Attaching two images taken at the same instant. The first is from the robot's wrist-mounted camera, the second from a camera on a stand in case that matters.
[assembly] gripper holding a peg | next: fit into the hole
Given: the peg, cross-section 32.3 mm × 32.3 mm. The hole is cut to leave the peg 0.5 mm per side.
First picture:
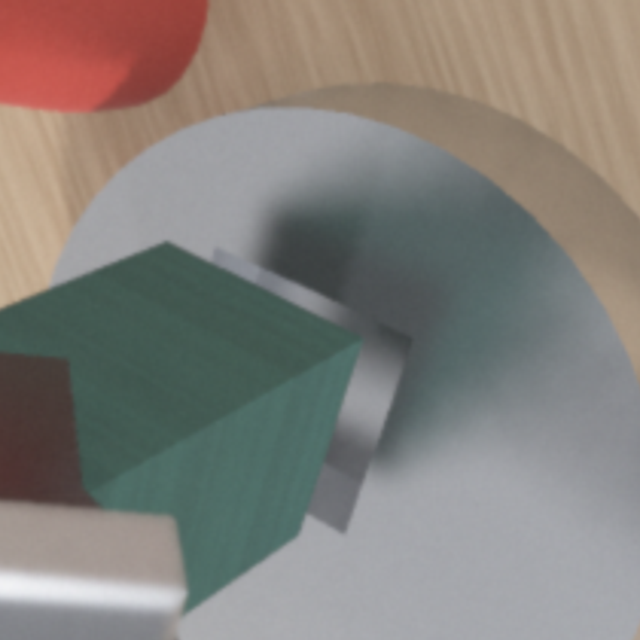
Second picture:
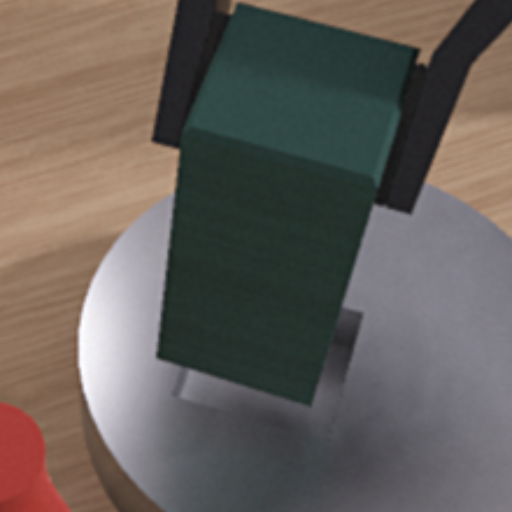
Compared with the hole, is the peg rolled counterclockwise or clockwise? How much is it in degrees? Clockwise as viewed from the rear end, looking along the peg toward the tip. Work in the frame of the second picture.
1° clockwise
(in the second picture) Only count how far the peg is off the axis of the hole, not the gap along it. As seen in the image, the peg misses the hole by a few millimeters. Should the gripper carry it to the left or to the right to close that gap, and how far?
To the right, 4.3 mm
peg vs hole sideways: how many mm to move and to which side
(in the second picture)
4.3 mm, right
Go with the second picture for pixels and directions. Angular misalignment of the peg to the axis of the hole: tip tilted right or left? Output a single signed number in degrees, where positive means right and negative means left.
-1
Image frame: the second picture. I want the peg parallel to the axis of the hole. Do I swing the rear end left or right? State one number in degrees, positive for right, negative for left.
-1
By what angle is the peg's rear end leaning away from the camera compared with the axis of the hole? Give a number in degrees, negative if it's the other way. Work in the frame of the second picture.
0
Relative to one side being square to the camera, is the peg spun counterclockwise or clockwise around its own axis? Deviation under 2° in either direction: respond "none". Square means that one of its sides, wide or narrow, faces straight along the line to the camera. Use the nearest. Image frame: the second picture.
clockwise
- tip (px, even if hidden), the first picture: (239, 387)
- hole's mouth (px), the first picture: (280, 392)
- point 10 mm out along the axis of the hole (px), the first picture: (241, 413)
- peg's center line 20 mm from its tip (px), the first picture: (150, 435)
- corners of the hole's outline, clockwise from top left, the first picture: (214, 246), (413, 338), (345, 535), (171, 436)
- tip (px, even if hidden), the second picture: (254, 322)
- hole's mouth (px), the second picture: (269, 353)
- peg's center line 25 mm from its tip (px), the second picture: (269, 251)
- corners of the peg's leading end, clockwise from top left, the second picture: (205, 247), (342, 287), (305, 403), (162, 358)
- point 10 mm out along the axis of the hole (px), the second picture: (274, 327)
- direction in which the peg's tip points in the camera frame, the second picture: [0.01, 0.56, 0.83]
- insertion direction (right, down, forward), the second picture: [0.03, 0.57, 0.82]
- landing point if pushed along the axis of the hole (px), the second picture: (248, 351)
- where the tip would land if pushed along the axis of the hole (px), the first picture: (282, 364)
